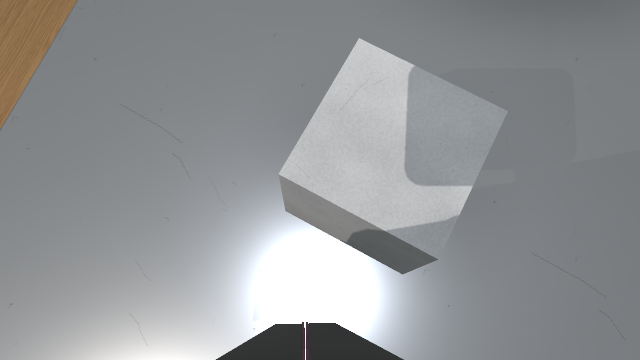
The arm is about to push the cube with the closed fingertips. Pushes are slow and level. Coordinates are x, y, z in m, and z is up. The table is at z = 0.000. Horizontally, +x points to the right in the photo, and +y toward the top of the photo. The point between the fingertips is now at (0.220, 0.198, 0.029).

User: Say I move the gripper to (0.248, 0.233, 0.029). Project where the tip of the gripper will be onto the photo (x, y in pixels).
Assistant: (391, 221)

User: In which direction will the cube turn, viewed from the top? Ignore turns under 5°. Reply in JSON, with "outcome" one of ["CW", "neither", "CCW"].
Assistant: {"outcome": "CCW"}
